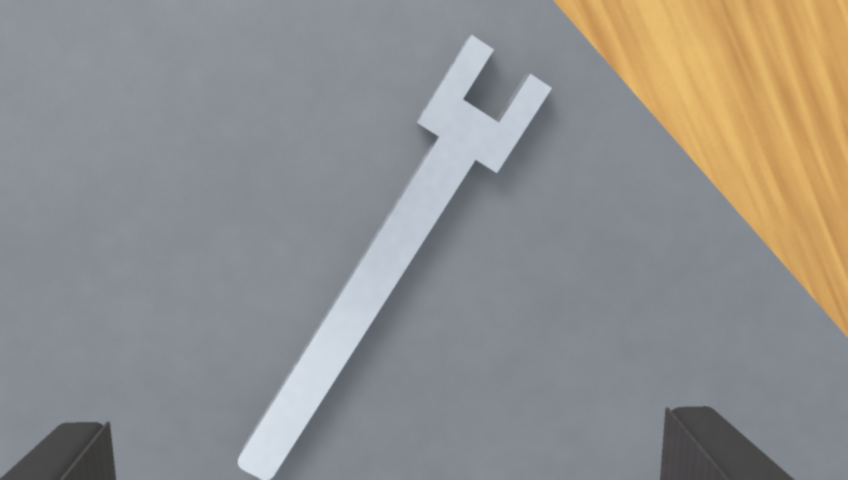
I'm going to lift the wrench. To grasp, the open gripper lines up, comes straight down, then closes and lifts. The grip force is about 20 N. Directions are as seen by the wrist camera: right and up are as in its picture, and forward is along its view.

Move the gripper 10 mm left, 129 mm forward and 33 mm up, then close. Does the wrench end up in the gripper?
Yes
